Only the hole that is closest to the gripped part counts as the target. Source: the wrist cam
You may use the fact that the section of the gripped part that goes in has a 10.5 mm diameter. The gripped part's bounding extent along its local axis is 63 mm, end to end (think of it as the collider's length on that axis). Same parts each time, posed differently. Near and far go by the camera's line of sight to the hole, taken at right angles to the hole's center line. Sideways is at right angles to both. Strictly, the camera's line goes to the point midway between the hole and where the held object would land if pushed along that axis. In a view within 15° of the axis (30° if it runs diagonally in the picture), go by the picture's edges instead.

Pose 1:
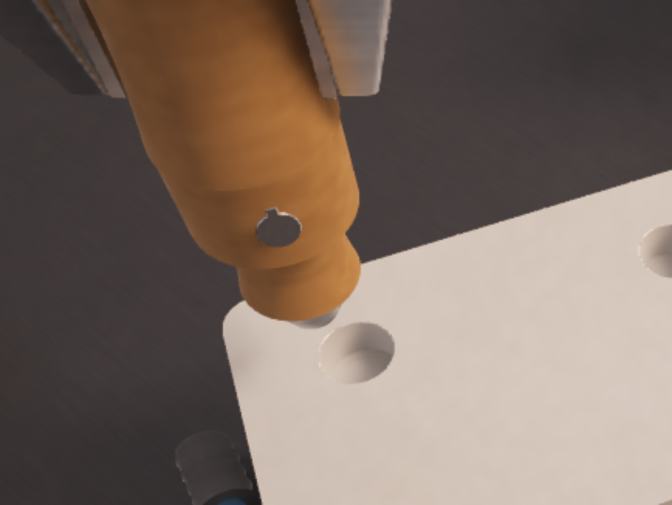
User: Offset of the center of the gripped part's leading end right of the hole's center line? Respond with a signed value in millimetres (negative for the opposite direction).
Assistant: -3.4
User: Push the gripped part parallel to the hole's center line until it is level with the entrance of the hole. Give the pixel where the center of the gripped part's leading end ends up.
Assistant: (342, 375)

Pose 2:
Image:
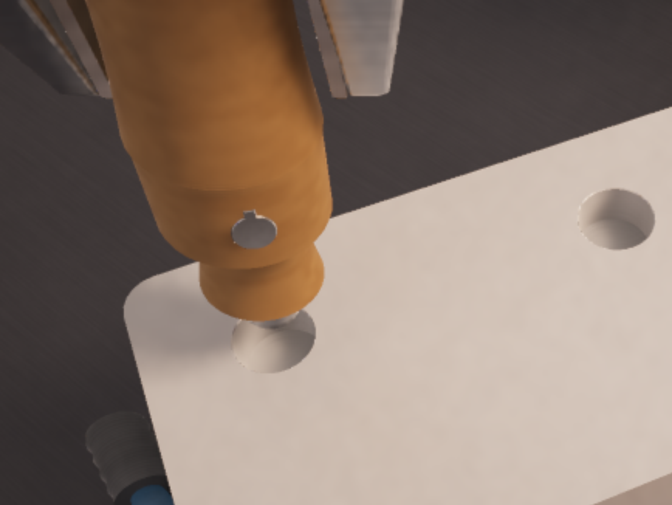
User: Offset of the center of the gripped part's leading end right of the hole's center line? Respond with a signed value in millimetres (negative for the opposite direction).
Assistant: 1.6
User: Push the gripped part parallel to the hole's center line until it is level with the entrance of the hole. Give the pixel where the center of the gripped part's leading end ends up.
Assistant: (284, 334)

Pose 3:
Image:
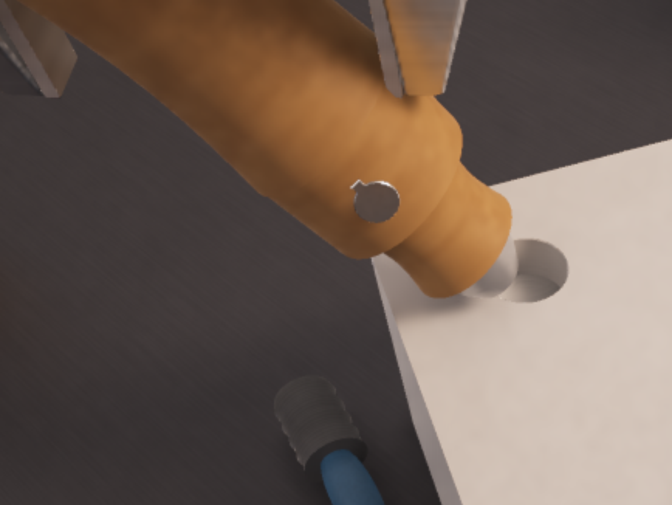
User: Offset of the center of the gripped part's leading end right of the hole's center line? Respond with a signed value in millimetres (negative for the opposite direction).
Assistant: -3.8
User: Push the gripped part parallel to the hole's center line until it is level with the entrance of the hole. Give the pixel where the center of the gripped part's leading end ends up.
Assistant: (498, 291)

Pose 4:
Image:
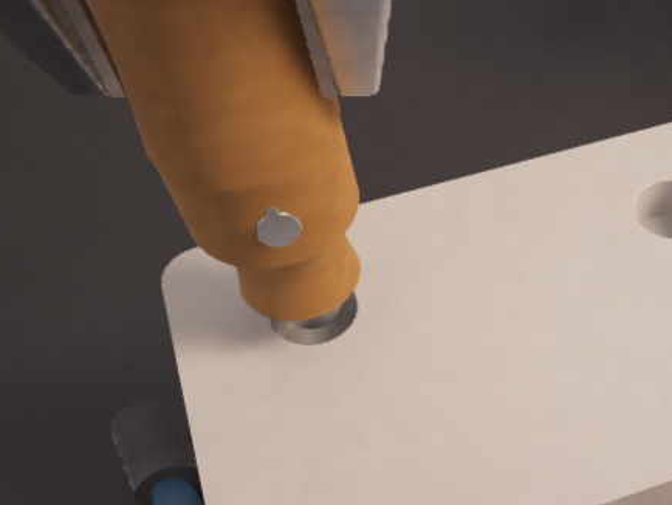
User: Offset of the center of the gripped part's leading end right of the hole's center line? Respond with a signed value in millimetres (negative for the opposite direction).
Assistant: 0.0
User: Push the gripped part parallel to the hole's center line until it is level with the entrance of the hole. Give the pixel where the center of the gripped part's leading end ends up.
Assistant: (313, 309)

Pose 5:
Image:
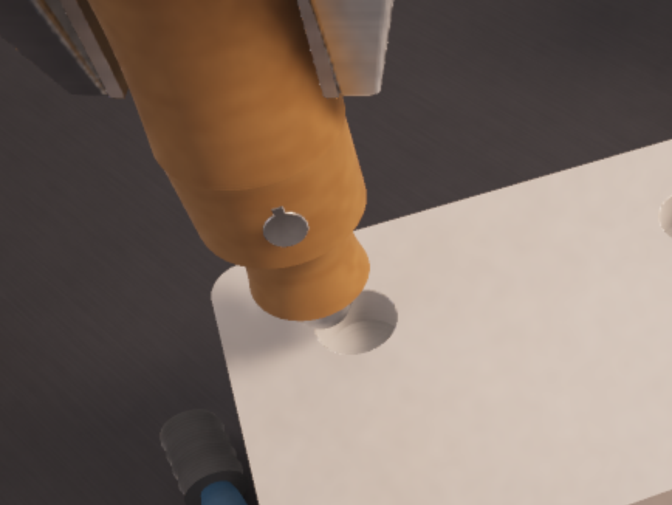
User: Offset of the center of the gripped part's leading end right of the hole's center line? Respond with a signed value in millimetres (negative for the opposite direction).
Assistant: -3.7
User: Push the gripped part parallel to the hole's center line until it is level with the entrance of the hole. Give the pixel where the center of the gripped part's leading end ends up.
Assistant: (334, 334)

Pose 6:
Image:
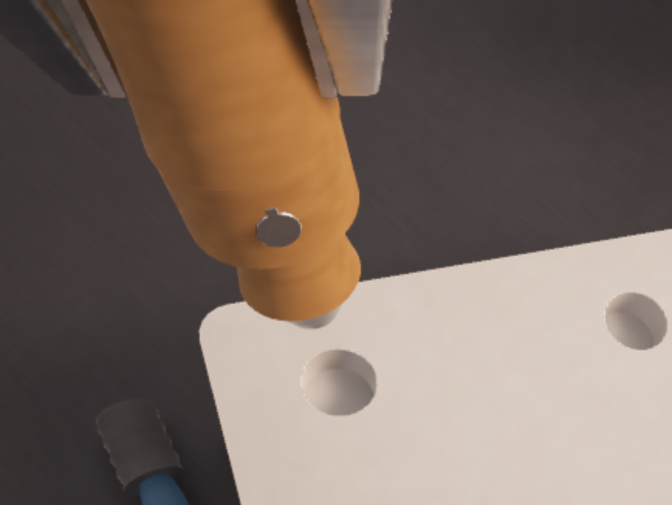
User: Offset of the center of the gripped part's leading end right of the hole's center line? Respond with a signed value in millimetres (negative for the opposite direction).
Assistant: -3.6
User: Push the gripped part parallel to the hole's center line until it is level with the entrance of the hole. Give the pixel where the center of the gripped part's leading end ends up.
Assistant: (316, 379)

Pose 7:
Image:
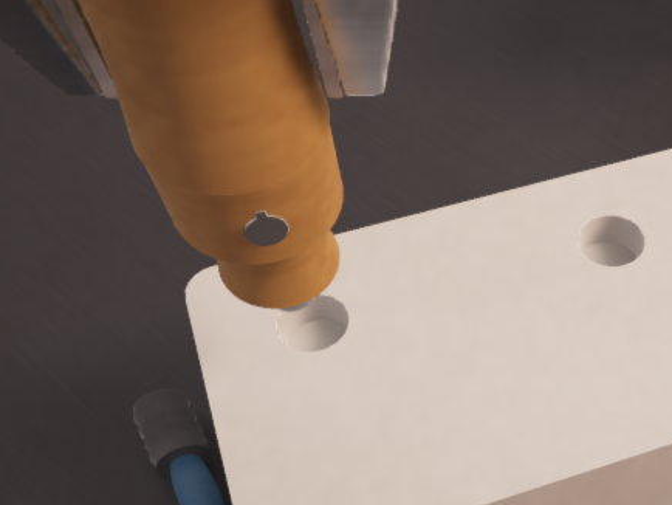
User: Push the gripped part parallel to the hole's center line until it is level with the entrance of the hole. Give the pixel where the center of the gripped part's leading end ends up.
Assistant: (323, 377)

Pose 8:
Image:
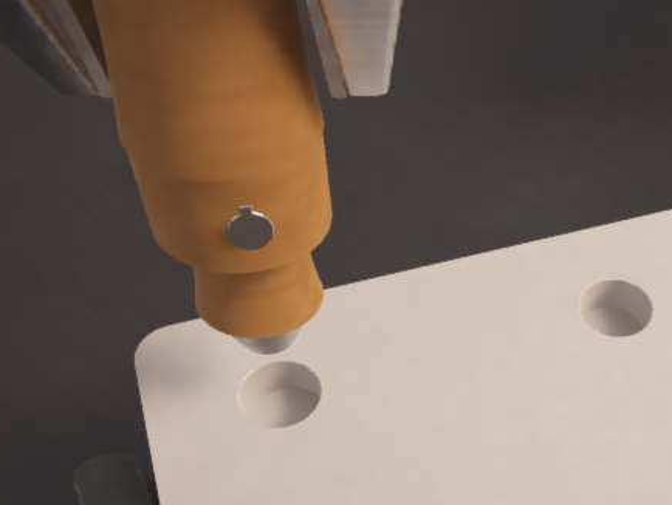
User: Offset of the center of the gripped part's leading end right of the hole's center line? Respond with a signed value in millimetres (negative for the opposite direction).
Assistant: 1.3
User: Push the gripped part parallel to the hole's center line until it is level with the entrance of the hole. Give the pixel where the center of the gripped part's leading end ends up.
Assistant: (289, 394)
